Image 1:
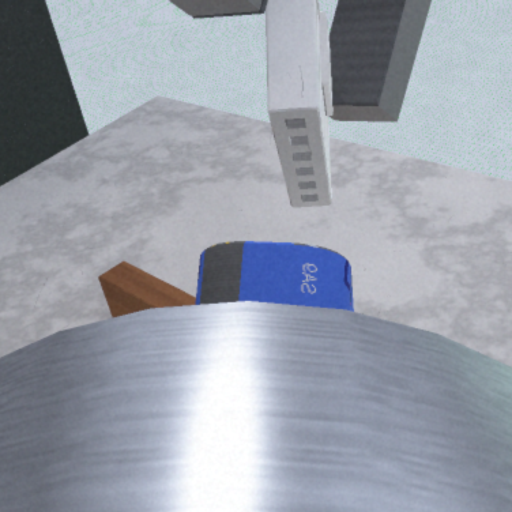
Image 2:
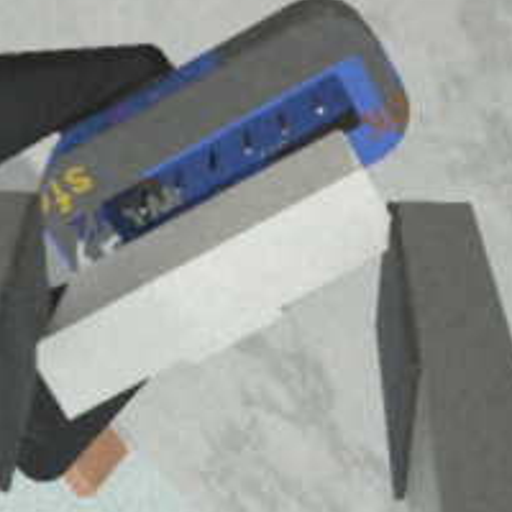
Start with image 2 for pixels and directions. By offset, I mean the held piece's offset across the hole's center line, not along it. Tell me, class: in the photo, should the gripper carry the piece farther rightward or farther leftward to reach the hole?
It should carry it farther rightward.
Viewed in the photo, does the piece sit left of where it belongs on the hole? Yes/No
Yes
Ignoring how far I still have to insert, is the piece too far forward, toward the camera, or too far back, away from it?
It's too far back.
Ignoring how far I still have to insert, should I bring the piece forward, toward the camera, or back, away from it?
I should bring it forward.
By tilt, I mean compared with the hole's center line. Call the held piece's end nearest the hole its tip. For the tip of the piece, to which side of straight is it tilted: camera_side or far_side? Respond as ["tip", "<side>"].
["tip", "far_side"]
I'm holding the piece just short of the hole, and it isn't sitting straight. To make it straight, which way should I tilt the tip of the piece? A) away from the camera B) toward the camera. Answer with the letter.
B
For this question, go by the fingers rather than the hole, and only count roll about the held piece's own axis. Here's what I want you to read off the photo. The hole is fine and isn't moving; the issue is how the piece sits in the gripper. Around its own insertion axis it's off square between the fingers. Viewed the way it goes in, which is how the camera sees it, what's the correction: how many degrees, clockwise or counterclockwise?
31 degrees clockwise
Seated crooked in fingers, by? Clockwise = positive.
-31°
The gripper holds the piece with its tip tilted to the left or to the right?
The tip is tilted to the right.
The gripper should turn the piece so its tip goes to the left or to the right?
So the tip goes to the left.
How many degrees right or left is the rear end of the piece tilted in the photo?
2° left.
